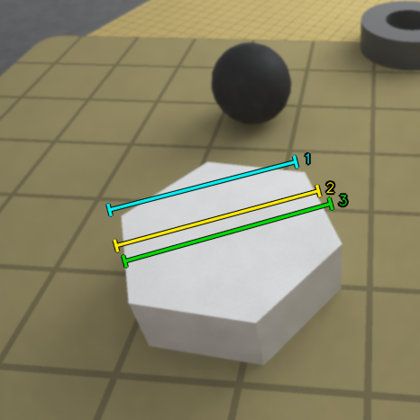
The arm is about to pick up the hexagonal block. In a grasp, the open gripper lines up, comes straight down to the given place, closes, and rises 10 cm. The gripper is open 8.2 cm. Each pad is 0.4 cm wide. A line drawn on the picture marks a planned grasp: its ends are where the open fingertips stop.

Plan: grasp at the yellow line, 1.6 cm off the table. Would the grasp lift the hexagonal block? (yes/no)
yes
